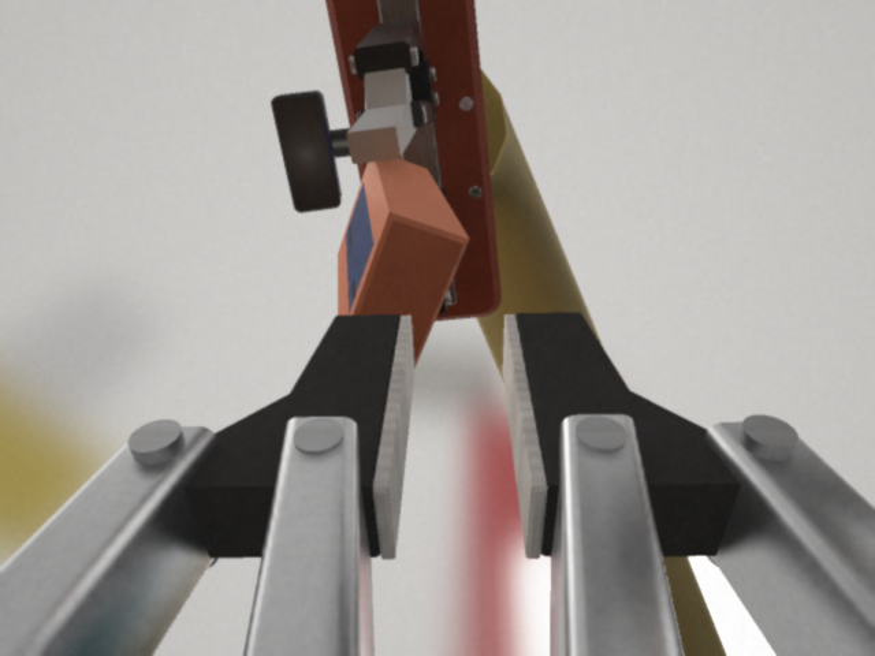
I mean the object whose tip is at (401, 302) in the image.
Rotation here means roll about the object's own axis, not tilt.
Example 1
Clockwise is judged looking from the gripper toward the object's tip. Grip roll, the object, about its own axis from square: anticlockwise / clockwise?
anticlockwise

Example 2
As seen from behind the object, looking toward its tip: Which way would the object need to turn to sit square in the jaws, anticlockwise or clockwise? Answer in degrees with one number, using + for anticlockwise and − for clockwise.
-29

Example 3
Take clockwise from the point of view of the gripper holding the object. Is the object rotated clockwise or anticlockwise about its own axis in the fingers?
anticlockwise

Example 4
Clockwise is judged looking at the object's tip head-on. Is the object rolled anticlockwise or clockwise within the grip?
clockwise
